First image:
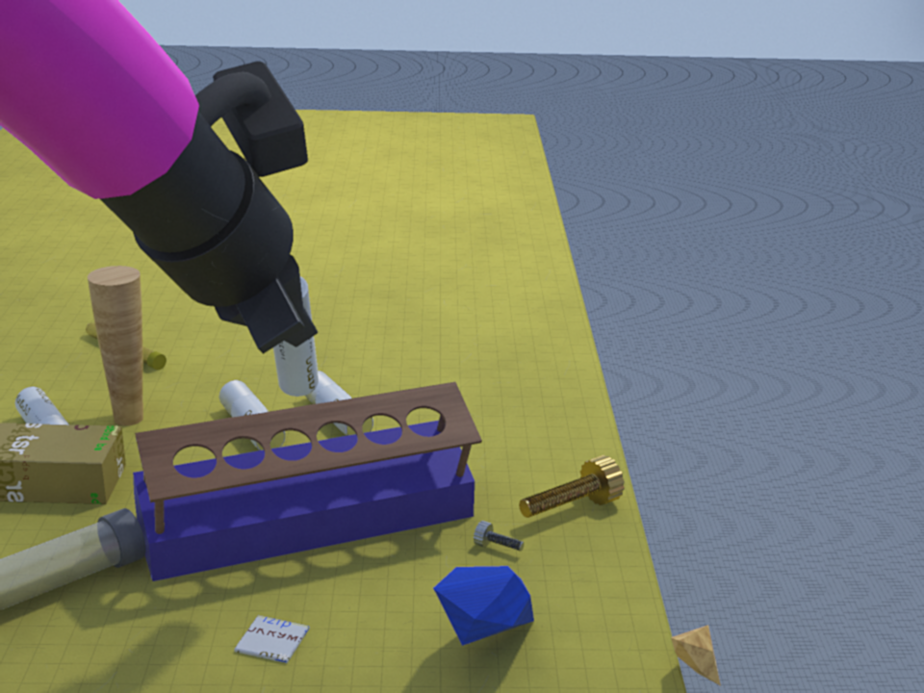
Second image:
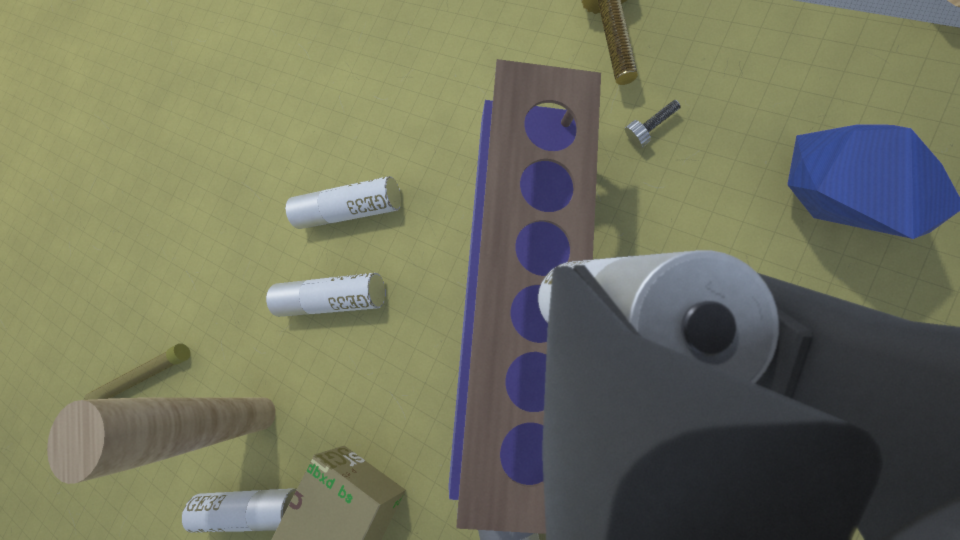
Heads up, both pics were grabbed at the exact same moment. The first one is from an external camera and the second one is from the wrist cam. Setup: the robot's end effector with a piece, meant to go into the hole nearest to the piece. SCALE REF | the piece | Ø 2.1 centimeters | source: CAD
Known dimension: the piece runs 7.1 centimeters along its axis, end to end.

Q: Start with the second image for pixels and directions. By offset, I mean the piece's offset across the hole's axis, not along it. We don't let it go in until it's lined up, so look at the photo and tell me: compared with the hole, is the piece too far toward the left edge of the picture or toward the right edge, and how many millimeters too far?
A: Toward the left edge, 1 mm
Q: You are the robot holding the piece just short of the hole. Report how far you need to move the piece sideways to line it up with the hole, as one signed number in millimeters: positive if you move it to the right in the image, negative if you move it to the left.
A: +1 mm
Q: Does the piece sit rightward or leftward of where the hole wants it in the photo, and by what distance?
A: Leftward, 1 mm
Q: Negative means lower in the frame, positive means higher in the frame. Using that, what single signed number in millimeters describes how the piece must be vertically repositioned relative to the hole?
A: -1 mm
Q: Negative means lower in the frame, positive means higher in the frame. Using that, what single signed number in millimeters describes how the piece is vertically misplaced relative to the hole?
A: +1 mm
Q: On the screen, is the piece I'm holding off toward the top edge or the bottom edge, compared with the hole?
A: top
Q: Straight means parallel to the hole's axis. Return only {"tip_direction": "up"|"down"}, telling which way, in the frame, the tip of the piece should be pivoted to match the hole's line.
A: {"tip_direction": "down"}
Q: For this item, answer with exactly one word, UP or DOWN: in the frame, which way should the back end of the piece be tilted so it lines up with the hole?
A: UP
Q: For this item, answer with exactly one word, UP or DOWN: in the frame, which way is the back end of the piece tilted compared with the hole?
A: DOWN
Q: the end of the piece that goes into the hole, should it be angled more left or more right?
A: left
